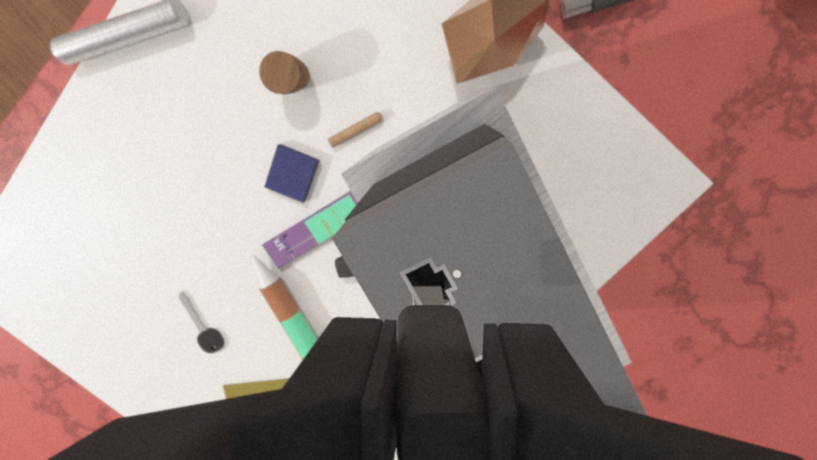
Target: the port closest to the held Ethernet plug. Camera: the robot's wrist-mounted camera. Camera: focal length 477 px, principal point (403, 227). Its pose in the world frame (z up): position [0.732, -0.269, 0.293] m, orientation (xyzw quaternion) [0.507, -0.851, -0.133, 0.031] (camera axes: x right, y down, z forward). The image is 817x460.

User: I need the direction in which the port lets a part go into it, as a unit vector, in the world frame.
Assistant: [0.00, 0.00, -1.00]
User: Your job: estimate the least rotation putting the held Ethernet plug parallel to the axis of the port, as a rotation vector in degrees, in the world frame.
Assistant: [-5, 0, 0]
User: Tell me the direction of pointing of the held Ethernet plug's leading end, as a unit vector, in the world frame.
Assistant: [0.00, 0.09, -1.00]
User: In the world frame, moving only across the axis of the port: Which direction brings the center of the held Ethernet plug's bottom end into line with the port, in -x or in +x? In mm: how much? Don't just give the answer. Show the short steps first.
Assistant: Move right ≈ 0.0 mm, along [-0.54, -0.84, 0.00]
Move away from the camera ≈ 0.0 mm, along [-0.84, 0.54, 0.00]
x: 0.0 × -0.54 + 0.0 × -0.84 = 0.0 mm
Final answer: 0.0 mm
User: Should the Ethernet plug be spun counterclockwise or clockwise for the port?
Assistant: Counterclockwise
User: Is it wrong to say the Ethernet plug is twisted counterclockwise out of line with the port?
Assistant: Yes
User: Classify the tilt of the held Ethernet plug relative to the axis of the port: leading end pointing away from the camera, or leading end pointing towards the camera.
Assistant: Away
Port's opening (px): (428, 287)
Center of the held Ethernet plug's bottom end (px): (426, 309)
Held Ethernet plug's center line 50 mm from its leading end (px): (444, 453)
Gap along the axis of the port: 13.7 mm
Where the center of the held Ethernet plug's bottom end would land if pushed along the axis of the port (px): (428, 287)
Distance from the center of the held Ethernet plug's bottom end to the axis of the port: 0.0 mm
